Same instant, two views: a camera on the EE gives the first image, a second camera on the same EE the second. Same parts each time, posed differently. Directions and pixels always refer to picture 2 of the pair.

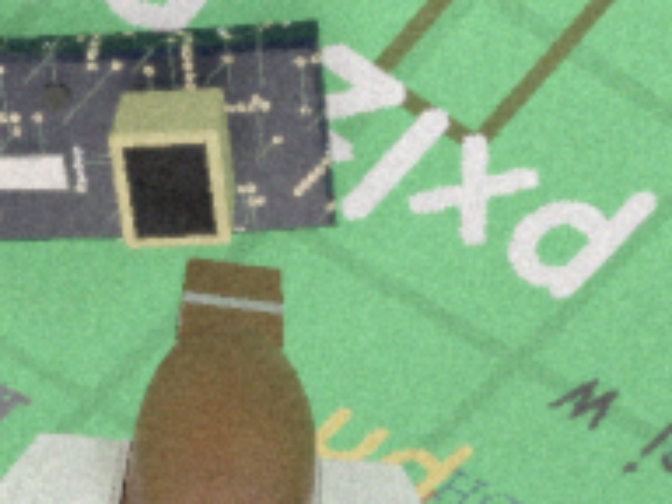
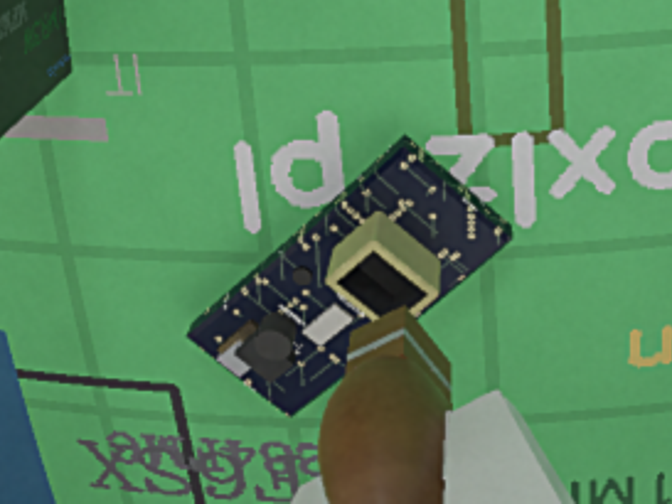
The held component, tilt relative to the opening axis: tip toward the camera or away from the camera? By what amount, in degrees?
Away, 0.6°
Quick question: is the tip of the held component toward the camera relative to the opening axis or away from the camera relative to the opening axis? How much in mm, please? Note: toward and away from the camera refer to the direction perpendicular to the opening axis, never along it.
Toward, 7.2 mm
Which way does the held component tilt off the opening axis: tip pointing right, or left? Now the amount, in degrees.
Left, 2.0°

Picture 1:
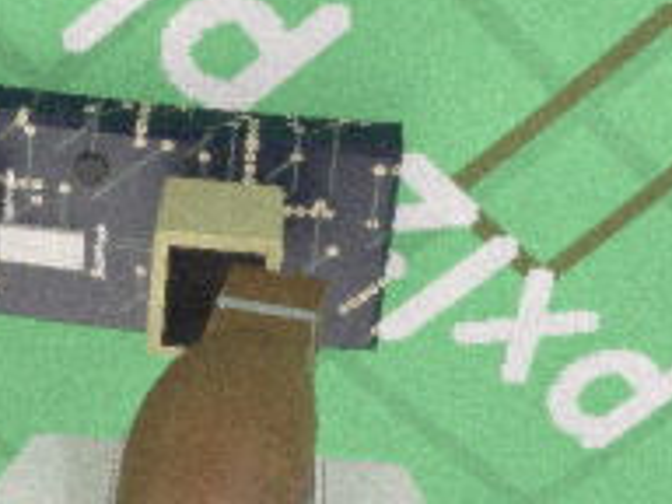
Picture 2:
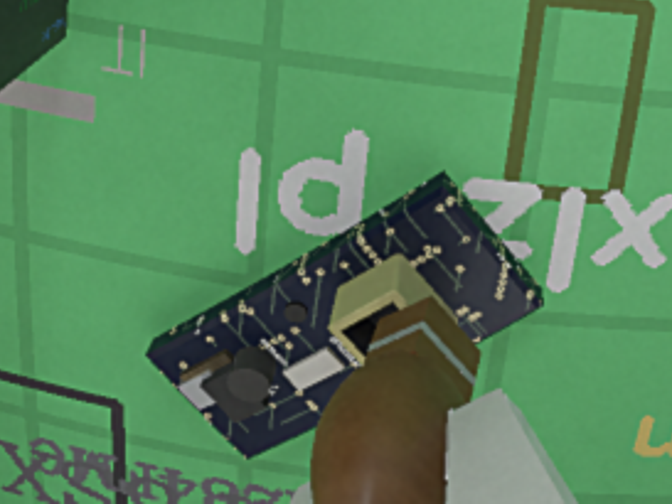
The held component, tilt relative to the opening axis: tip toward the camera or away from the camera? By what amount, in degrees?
Toward, 5.7°
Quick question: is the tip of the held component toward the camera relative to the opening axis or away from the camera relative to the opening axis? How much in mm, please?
Toward, 3.6 mm
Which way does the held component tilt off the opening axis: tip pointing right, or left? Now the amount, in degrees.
Right, 7.3°

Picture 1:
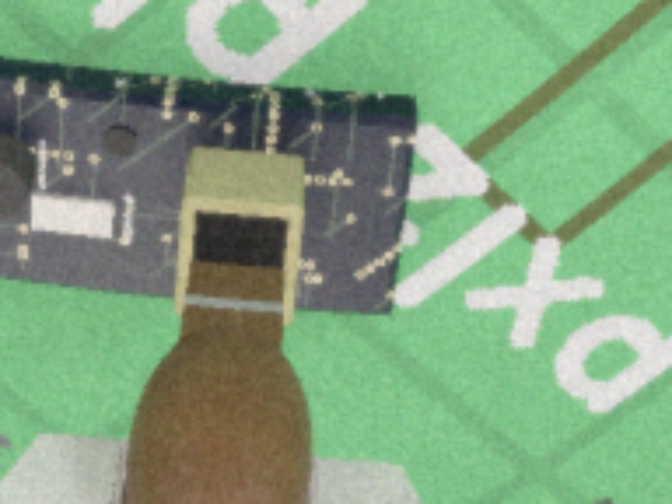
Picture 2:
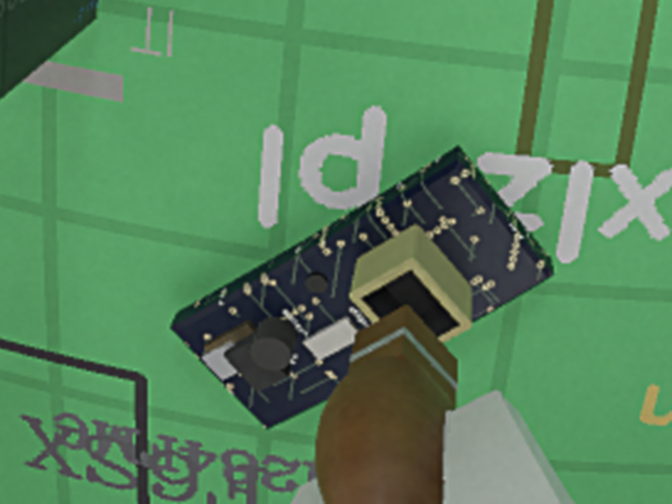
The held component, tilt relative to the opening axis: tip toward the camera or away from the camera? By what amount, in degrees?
0.0°
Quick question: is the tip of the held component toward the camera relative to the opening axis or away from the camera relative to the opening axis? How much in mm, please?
0.0 mm
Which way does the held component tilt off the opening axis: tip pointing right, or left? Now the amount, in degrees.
0.0°

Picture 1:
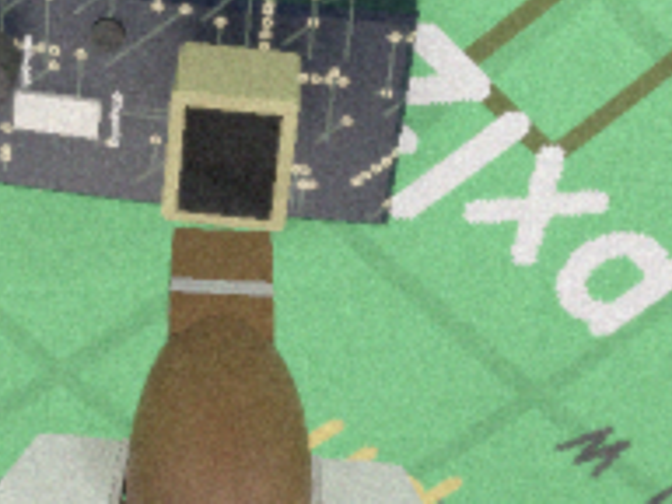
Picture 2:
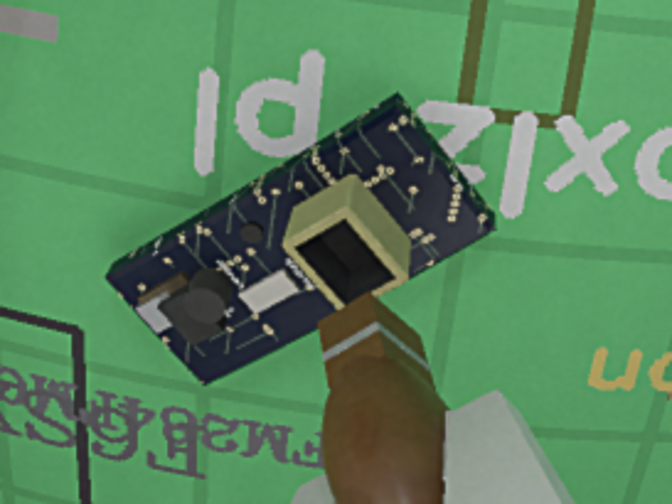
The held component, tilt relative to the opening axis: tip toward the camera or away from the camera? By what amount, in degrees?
Toward, 8.0°
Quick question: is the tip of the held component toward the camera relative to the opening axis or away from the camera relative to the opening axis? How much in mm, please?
Away, 5.3 mm
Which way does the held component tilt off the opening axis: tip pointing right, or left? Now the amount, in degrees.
Left, 13.7°
